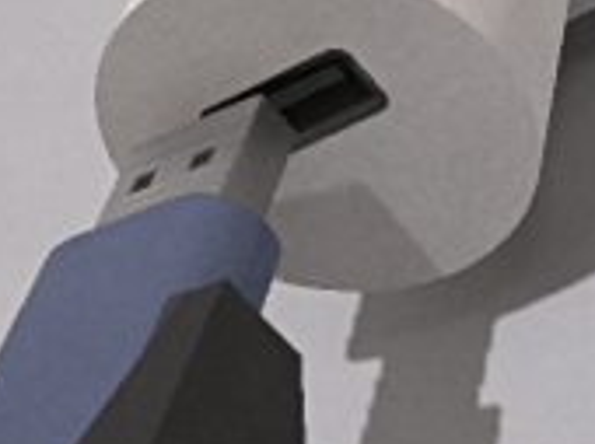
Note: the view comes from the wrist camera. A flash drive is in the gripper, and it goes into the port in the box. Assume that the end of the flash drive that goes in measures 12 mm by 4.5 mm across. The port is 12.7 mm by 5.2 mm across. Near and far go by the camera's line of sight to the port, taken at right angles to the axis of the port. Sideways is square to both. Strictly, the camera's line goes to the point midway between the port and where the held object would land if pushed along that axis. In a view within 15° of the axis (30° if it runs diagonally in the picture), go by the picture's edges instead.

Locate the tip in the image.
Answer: (216, 138)
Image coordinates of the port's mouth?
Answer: (294, 110)
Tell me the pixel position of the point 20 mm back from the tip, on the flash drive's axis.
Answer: (126, 343)
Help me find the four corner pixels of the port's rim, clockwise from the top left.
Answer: (205, 118), (338, 53), (383, 101), (251, 163)
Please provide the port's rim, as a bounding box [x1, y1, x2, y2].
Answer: [205, 53, 383, 163]
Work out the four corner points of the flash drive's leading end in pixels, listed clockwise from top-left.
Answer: (132, 144), (261, 91), (300, 133), (172, 183)
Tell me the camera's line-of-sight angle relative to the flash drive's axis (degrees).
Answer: 46°
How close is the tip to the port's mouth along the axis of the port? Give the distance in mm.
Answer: 2.2 mm
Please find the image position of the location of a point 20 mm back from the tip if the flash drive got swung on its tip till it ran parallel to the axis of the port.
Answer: (130, 337)
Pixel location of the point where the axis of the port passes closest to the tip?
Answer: (287, 128)
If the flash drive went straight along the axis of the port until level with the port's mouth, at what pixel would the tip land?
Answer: (223, 120)
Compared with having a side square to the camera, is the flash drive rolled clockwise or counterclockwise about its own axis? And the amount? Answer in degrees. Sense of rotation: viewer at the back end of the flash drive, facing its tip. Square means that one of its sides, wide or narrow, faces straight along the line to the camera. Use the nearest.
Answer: Clockwise, 35°
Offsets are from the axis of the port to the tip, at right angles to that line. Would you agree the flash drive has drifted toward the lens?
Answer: No
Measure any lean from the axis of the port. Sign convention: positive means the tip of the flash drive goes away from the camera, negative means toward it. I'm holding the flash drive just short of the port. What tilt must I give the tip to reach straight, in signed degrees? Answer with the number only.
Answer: 2
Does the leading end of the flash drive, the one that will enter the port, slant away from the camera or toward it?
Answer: toward
